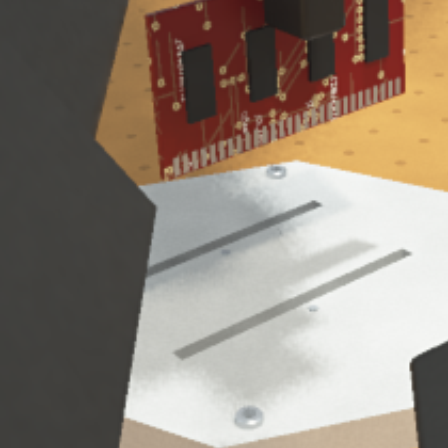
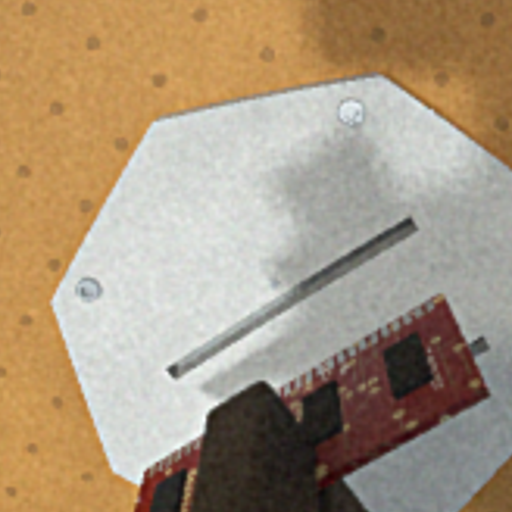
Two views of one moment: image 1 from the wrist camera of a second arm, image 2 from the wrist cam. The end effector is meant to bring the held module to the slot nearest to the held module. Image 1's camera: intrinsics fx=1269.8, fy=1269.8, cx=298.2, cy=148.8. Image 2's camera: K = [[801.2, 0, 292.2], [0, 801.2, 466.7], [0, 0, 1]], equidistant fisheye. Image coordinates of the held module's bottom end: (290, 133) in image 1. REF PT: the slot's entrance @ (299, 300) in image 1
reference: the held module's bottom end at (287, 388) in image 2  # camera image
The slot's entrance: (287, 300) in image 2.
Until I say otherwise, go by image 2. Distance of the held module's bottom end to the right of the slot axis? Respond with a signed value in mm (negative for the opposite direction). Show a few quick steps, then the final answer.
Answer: Leading end at (287, 388), slot at (287, 300)
Gap along the axis ≈ 37.7 mm
Pushed straight in, it lands at (288, 301)
Its miss has a component of 1.2 px to the right
Scale that way ≈ 4.92 px/mm
Offset = 1.2 / 4.92 = 0.2 mm
So: 0.2
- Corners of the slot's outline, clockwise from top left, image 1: (171, 352), (402, 248), (413, 253), (181, 360)
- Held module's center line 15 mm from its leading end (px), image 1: (286, 61)
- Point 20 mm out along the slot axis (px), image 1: (295, 214)
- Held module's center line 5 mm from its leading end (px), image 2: (287, 403)
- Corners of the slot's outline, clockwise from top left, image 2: (165, 368), (410, 215), (419, 230), (175, 380)
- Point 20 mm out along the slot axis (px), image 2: (286, 341)
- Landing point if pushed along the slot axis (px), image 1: (298, 299)
